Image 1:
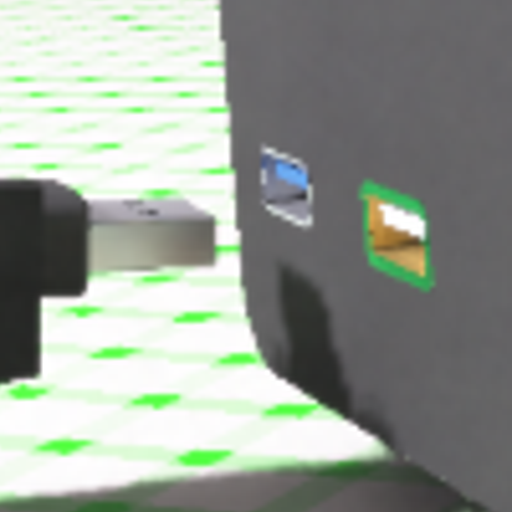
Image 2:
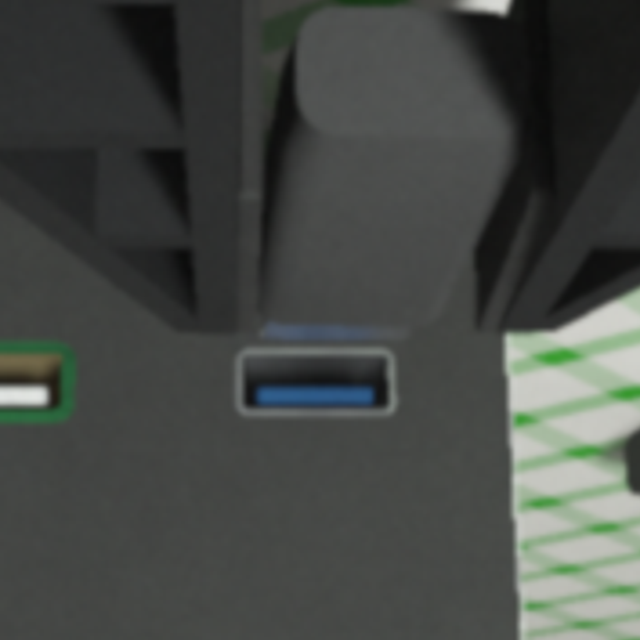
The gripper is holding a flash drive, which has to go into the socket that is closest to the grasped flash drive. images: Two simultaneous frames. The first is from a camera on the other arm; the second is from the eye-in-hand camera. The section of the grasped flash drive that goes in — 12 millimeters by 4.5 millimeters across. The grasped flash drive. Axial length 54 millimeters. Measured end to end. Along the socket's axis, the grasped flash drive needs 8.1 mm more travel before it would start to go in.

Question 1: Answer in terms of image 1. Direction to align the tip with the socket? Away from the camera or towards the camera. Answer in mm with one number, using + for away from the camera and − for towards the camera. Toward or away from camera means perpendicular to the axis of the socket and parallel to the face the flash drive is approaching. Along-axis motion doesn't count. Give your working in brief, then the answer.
Image 1: tip at (200, 231), socket at (285, 186)
Image 2: tip at (333, 313), socket at (315, 382)
Let g be the gap along the axis, d the offset away from image 1's camera, and s the offset downward in image 1
s ≈ 2.8 mm
In image 1 it looks 8.3 mm out along the axis: 0.95 g + 0.31 d = 8.3
In image 2 it looks 0.9 mm across the axis (right is positive): 0.95 d - 0.3 s = 0.9
Solving: g = 8.1 mm, d = 1.8 mm
Answer: -1.8

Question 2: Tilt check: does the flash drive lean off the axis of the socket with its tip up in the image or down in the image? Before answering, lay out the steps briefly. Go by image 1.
Tip at (200, 231)
10 mm back along its center line: (94, 236)
If it were straight, that would be at (96, 248)
The difference has a component of 12.1 px up in the image
At about 11.49 px/mm, that's 12.1 / 11.49 = 1.1 mm
Its tail end leans asin(1.1 / 10) = 6° that way, so its tip points down in the image
Answer: Down

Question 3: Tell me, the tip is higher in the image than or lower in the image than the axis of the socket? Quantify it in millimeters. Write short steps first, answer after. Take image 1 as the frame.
Tip at (200, 231), socket at (285, 186)
Gap along the axis ≈ 8.1 mm
Pushed straight in, it lands at (283, 218)
Its miss has a component of 30.9 px down in the image
Scale that way ≈ 11.22 px/mm
Offset = 30.9 / 11.22 = 2.8 mm
Answer: Lower, 2.8 mm

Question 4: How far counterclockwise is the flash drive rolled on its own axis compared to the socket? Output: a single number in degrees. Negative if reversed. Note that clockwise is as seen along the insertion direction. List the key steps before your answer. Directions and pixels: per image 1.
Across its tip, its midline runs from (200, 256) to (201, 206)
Matched to the socket, that would run from (200, 256) to (201, 206)
So it's rolled about 0°
Answer: 0

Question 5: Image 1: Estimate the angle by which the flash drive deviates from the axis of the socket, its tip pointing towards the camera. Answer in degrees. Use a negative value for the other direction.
1
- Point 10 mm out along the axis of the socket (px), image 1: (182, 202)
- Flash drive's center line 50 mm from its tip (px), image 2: (406, 93)
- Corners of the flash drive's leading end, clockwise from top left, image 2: (260, 286), (406, 288), (407, 341), (260, 339)
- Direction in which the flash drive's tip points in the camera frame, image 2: [-0.05, 0.29, 0.95]
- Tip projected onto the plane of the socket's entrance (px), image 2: (330, 348)
